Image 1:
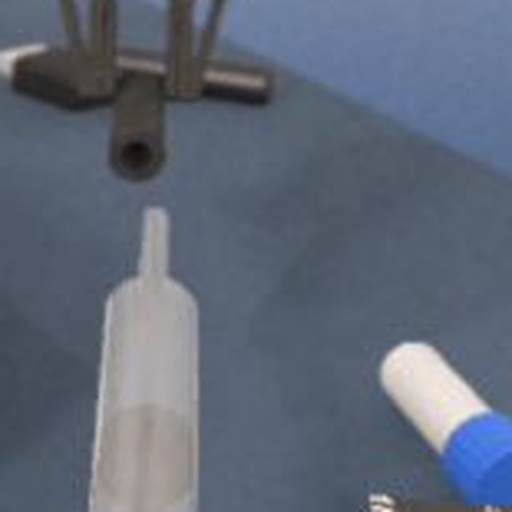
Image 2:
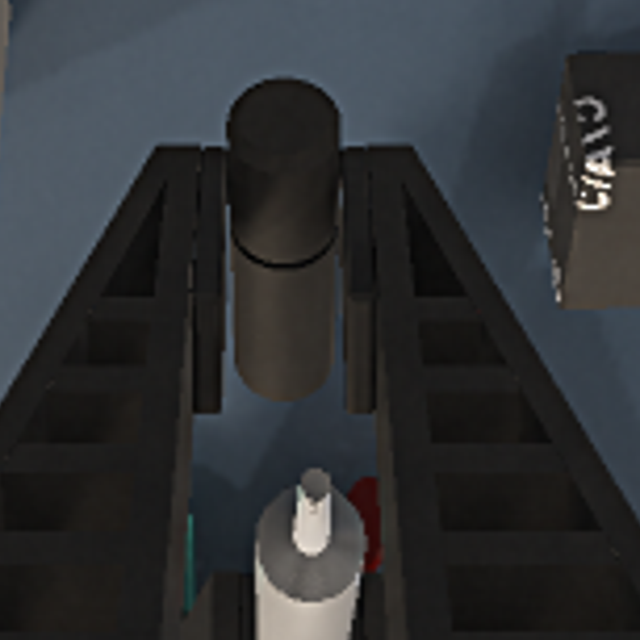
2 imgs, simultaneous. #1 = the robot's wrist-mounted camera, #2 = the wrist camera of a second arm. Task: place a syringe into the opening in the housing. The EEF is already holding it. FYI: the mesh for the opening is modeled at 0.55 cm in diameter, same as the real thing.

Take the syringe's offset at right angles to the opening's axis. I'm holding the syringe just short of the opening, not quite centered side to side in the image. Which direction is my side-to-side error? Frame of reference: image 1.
Rightward.
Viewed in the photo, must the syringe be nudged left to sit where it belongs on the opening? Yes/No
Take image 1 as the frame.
Yes
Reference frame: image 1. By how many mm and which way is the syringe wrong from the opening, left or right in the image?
3.4 mm right
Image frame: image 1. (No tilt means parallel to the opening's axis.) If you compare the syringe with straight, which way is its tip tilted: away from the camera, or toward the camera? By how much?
Toward the camera, 12 degrees
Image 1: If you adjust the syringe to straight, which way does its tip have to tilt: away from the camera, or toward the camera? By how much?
Away from the camera, 12 degrees
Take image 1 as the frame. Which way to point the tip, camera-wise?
Away from the camera.
